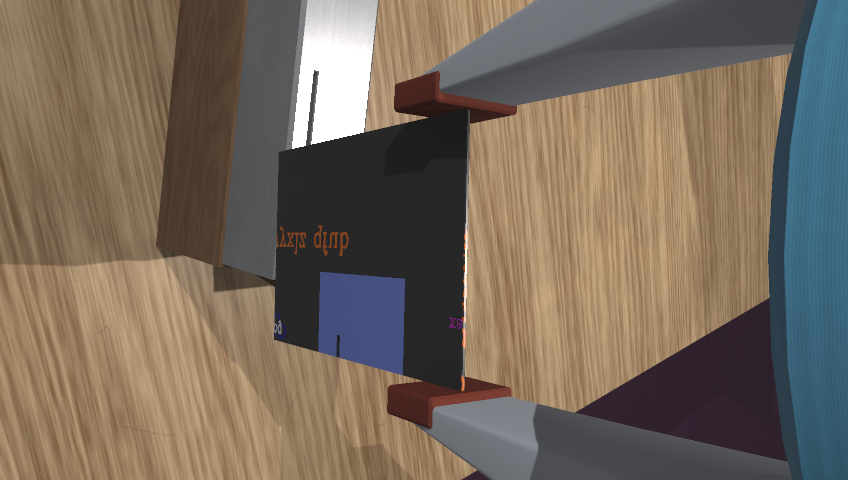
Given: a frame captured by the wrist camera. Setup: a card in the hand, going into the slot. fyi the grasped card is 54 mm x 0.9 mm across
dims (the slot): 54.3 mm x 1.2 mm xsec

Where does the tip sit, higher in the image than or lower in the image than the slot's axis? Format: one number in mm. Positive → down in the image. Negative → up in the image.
25.7
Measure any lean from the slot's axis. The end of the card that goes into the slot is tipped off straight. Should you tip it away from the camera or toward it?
toward
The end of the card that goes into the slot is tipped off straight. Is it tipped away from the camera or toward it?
away
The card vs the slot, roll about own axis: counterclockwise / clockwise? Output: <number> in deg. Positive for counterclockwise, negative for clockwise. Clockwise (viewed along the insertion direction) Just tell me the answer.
2.0
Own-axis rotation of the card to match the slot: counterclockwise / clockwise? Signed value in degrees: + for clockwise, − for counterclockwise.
2.0
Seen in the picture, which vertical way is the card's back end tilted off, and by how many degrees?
Up, 5.6°
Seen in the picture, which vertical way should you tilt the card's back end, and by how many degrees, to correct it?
Down, 5.6°
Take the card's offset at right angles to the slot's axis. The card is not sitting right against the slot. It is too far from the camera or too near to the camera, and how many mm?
Too near to the camera, by 9.2 mm.
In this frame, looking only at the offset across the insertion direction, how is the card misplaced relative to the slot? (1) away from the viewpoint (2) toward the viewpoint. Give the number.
2
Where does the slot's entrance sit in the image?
x=306, y=161
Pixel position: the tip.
x=277, y=245
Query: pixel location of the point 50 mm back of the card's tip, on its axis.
x=368, y=247
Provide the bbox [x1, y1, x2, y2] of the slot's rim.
[295, 74, 317, 247]
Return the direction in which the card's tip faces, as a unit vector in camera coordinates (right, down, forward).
[-0.59, 0.00, 0.81]
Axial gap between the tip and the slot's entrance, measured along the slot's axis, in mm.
5.9 mm
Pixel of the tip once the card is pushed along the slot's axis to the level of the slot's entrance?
x=268, y=243
